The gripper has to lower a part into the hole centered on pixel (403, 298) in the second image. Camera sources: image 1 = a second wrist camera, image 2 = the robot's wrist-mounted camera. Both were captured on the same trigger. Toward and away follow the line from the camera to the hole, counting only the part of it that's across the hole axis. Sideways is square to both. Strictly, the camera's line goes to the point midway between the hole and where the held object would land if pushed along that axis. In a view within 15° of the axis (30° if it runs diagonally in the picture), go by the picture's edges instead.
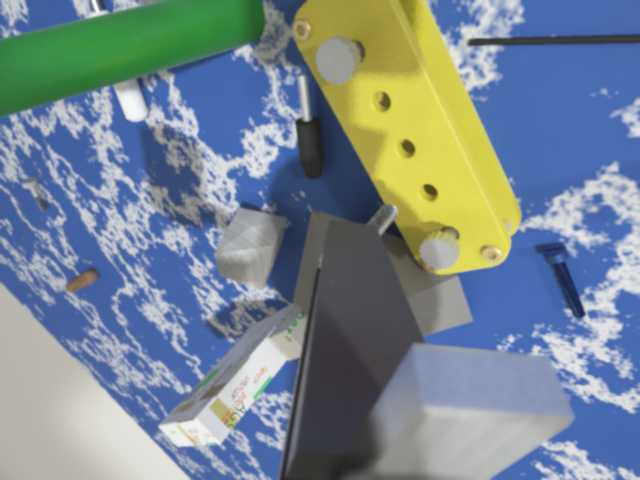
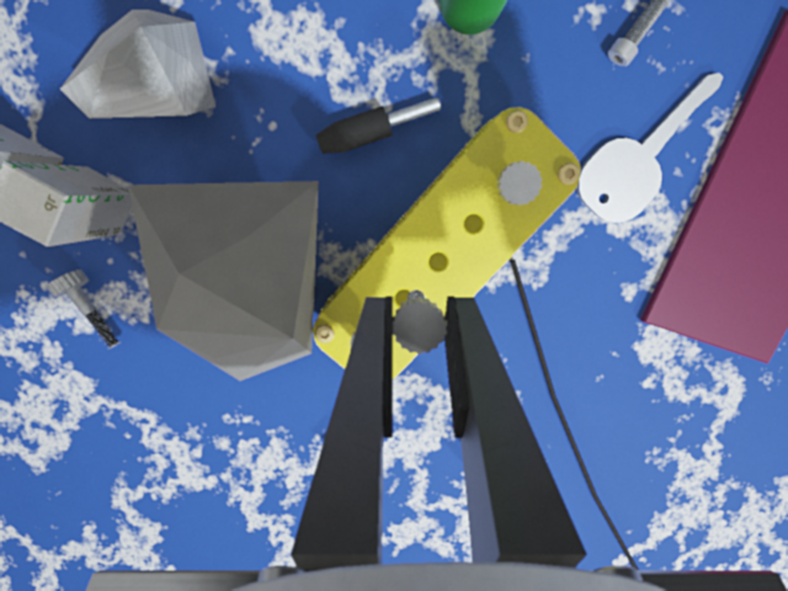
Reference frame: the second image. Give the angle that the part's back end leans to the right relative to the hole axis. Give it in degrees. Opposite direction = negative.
-1.4

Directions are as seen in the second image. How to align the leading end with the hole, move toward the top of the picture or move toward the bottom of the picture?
Down

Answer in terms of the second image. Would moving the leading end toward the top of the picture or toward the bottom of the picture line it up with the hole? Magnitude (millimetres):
Down, 5.2 mm
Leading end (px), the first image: (390, 210)
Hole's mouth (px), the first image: (427, 193)
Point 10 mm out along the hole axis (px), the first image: (416, 208)
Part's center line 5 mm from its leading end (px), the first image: (382, 219)
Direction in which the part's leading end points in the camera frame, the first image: [0.52, -0.55, 0.65]
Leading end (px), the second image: (416, 297)
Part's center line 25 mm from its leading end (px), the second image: (418, 322)
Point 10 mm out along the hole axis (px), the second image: (404, 306)
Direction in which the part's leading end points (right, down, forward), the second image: [0.02, -0.22, 0.97]
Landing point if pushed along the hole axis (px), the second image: (413, 282)
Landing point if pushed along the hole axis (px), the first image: (416, 179)

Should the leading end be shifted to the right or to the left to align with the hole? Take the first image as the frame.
Right

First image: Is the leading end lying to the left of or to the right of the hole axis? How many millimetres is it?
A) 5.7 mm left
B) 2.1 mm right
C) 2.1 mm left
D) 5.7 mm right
A
